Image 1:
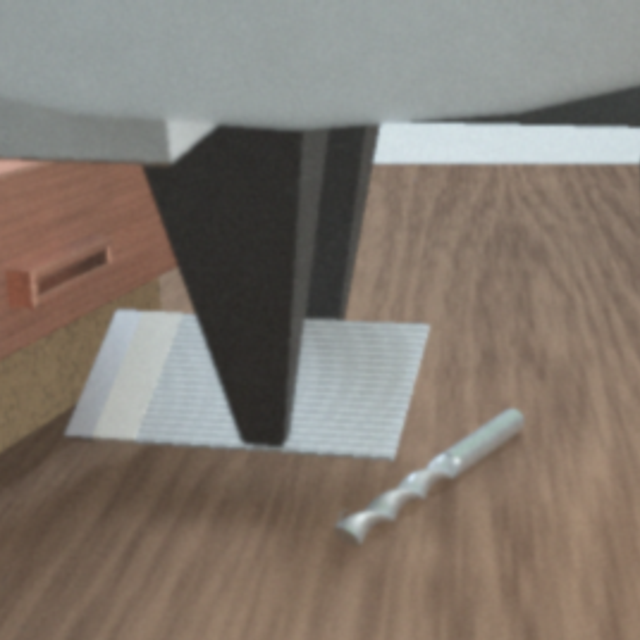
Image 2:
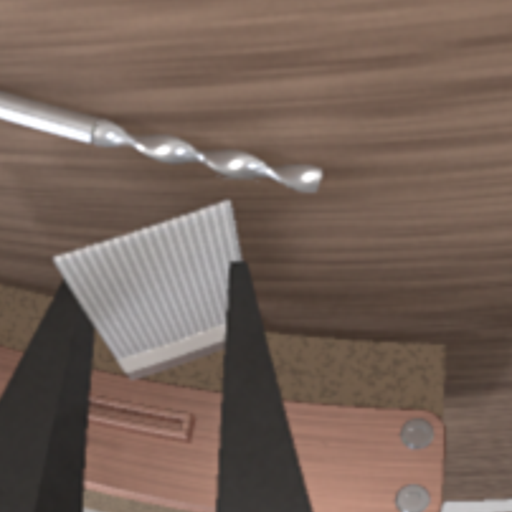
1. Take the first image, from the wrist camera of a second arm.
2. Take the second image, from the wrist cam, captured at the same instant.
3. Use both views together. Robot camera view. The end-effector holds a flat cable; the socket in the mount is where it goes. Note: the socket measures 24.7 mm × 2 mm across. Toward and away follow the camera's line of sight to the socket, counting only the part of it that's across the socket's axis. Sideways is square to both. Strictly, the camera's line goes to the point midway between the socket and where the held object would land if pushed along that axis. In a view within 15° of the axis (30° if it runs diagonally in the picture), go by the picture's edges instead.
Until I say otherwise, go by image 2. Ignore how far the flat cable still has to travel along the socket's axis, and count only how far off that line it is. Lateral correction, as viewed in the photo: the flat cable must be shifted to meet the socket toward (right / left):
Left
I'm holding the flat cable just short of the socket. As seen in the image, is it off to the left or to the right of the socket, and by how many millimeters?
To the right, 17.5 mm
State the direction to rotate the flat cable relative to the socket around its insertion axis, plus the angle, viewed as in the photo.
clockwise, 31°
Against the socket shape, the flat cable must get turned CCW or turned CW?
CW
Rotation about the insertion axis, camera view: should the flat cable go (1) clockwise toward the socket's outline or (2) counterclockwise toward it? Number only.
1
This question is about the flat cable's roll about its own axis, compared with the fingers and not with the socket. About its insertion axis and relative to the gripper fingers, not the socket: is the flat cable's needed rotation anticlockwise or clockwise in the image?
clockwise
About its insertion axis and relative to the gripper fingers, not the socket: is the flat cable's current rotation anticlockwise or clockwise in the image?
anticlockwise
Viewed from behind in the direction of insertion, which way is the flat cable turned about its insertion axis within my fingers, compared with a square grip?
Anticlockwise
